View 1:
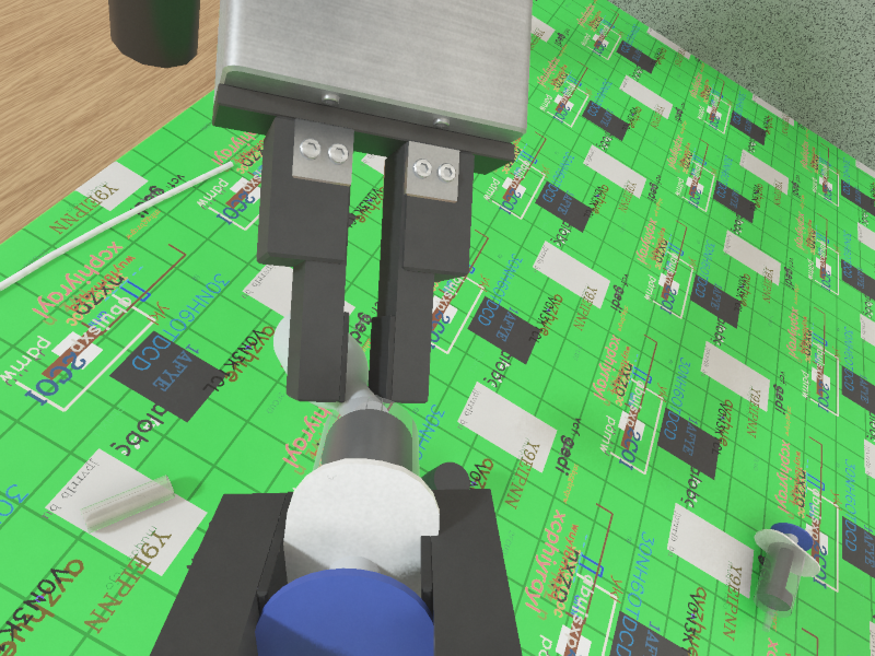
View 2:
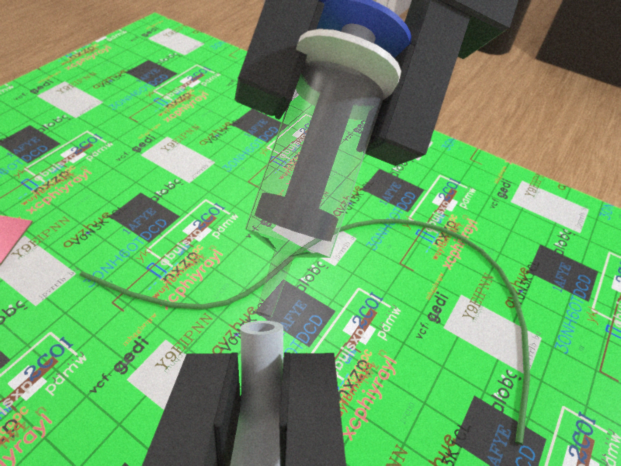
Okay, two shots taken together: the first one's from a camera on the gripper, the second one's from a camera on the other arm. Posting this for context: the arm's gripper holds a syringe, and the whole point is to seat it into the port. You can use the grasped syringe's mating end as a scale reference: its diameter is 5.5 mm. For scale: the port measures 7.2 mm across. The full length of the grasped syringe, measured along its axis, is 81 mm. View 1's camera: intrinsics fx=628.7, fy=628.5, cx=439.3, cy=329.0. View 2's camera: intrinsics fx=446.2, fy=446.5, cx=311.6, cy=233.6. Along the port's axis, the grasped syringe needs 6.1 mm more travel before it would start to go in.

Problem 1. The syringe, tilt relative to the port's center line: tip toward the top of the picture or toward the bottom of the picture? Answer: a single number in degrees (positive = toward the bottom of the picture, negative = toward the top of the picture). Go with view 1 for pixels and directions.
-7.0
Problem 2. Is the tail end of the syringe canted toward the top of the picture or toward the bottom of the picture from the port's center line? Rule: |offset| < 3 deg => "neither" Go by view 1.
down
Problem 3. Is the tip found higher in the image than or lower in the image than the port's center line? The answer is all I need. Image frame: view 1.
higher
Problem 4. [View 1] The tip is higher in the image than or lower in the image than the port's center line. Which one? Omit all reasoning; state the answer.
higher
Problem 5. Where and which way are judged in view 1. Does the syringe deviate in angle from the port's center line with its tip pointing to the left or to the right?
right
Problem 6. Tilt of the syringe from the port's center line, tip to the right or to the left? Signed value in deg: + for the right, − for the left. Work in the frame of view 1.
19.9
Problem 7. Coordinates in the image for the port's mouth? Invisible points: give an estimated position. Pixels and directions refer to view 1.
x=369, y=420
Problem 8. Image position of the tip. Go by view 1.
x=374, y=401
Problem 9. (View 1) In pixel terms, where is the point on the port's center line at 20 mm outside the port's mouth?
x=391, y=448
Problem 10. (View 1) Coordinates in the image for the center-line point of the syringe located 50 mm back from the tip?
x=361, y=518
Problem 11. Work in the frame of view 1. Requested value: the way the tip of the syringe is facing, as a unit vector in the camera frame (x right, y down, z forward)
[-0.04, -0.37, 0.93]
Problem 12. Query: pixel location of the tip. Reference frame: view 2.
x=263, y=314
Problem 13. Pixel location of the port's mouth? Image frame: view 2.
x=261, y=327
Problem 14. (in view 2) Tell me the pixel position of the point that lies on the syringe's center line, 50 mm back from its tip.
x=324, y=135
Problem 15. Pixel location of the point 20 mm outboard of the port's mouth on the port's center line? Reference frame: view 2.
x=261, y=256
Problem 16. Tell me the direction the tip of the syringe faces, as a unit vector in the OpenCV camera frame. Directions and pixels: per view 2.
[-0.32, 0.95, -0.07]
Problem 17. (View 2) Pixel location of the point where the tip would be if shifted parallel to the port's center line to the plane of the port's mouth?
x=264, y=337
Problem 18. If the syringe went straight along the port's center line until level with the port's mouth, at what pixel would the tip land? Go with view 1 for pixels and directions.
x=368, y=394
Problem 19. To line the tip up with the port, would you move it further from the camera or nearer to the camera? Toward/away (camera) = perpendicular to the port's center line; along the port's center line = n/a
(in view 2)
further
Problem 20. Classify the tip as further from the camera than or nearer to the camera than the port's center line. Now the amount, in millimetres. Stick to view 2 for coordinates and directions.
nearer, 7.9 mm
